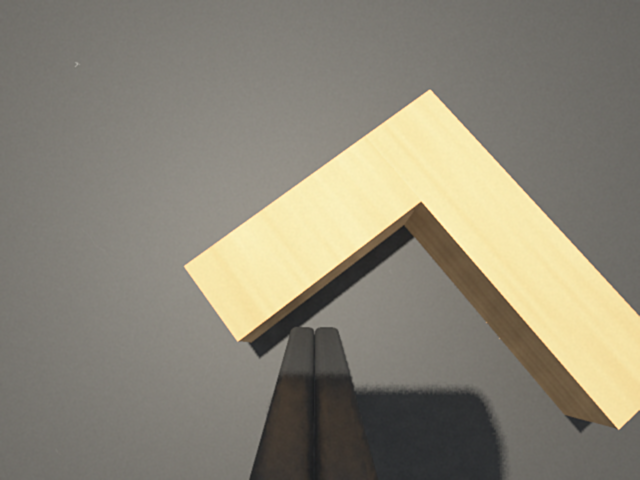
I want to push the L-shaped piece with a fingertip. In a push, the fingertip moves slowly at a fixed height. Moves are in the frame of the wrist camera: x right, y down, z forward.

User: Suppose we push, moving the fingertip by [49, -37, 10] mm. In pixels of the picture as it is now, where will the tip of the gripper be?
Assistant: [471, 209]

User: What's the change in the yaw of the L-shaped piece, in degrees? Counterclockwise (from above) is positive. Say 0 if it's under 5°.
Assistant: 0
